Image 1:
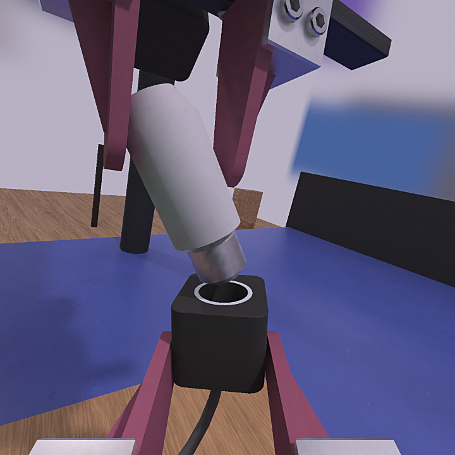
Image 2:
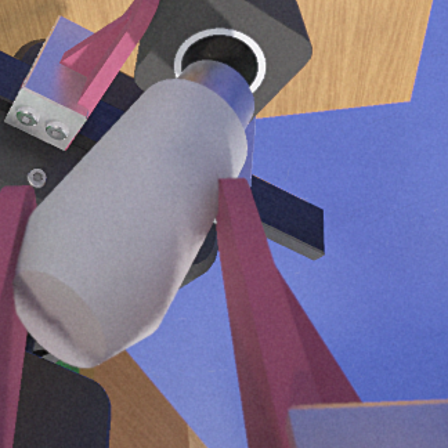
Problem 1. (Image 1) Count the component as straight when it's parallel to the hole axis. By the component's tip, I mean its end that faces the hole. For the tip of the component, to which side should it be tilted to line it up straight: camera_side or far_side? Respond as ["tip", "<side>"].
["tip", "camera_side"]

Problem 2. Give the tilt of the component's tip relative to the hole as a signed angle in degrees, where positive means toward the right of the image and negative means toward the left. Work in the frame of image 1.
+22.2°

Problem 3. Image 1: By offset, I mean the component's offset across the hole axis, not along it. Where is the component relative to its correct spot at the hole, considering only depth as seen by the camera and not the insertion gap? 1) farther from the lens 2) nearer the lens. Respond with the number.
2

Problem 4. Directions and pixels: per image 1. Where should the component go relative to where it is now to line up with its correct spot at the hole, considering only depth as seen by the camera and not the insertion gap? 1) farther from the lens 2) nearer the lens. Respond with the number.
1
